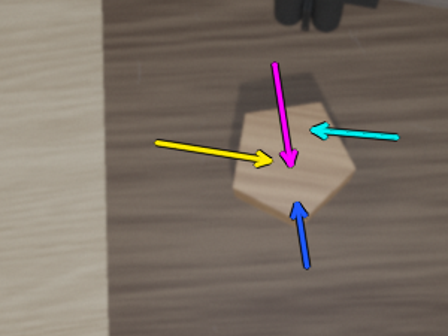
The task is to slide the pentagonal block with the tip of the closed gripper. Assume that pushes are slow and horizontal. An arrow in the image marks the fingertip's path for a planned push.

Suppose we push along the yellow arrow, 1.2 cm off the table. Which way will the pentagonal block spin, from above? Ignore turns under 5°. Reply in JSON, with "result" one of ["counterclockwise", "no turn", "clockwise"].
{"result": "no turn"}
